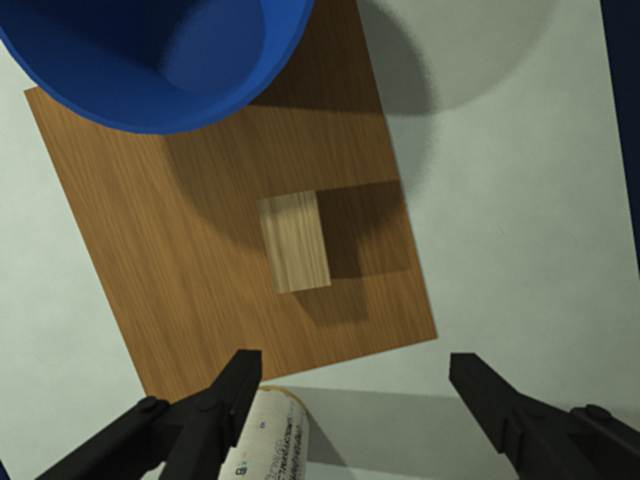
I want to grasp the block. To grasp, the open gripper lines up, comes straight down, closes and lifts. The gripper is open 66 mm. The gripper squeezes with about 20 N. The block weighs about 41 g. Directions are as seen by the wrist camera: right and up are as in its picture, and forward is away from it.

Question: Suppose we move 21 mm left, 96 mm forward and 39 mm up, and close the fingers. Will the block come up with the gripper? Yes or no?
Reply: Yes
